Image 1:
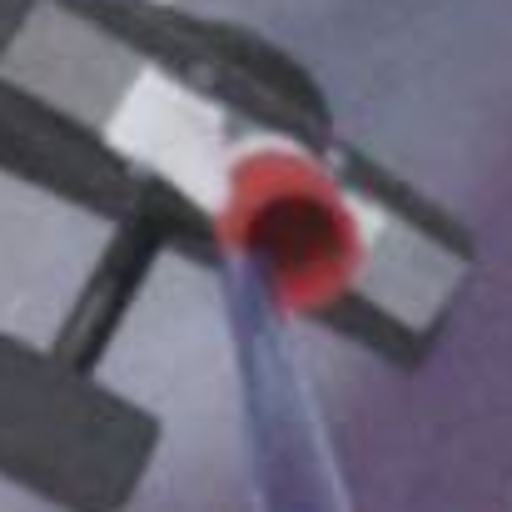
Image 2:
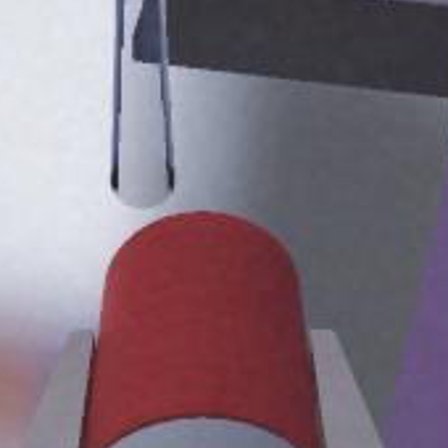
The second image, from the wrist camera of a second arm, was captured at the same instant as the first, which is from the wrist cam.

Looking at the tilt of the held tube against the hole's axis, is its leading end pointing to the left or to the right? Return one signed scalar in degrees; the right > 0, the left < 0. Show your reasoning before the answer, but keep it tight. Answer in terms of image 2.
Leading end at (142, 181)
30 mm back along its center line: (140, 69)
If it were straight, that would be at (151, 68)
The difference has a component of 10.3 px to the left
At about 7.35 px/mm, that's 10.3 / 7.35 = 1.4 mm
Its back end leans asin(1.4 / 30) = 3° that way, so its leading end points to the right
Final answer: +3
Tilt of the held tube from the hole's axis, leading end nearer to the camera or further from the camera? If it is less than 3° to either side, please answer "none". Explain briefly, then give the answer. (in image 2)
Leading end at (142, 181)
30 mm back along its center line: (140, 69)
If it were straight, that would be at (151, 68)
The difference has a component of 2.1 px further from the camera
At about 6.75 px/mm, that's 2.1 / 6.75 = 0.3 mm
Its back end leans asin(0.3 / 30) = 1° that way, so its leading end points nearer to the camera
Final answer: none
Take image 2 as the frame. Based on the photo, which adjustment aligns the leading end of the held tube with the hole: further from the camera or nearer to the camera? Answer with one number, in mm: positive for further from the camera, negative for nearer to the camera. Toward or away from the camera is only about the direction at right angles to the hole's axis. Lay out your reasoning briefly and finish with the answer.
Image 2: leading end at (142, 181), hole at (201, 294)
Image 1: leading end at (244, 275), hole at (294, 245)
Let g be the gap along the axis, d the offset away from image 2's camera, and s the offset to the right in image 2
s ≈ -7.1 mm
In image 2 it looks 13.1 mm out along the axis: 0.59 g - 0.81 d - 0.04 s = 13.1
In image 1 it looks -8.4 mm across the axis (right is positive): 0.86 d + 0.51 s = -8.4
Solving: g = 14.1 mm, d = -5.6 mm
Final answer: +5.6
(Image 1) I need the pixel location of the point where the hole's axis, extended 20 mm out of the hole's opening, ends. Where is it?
(310, 276)
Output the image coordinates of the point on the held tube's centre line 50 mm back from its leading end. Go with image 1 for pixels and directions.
(267, 365)
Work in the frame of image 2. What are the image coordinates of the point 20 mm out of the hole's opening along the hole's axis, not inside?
(201, 197)
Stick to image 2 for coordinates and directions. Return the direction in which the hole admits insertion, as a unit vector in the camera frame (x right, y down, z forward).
[-0.01, 0.59, -0.81]
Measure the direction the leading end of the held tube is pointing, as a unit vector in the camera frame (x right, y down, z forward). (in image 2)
[0.04, 0.58, -0.81]
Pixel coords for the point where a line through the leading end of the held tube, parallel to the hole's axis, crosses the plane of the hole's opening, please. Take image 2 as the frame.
(137, 249)
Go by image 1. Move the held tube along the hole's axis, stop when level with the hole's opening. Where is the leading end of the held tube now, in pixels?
(236, 253)
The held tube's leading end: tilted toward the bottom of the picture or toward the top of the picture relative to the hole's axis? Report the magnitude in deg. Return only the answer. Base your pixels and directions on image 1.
Down, 2°
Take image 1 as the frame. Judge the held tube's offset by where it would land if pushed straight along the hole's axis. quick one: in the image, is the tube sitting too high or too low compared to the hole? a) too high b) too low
b
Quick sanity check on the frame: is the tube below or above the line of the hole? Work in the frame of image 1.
Below
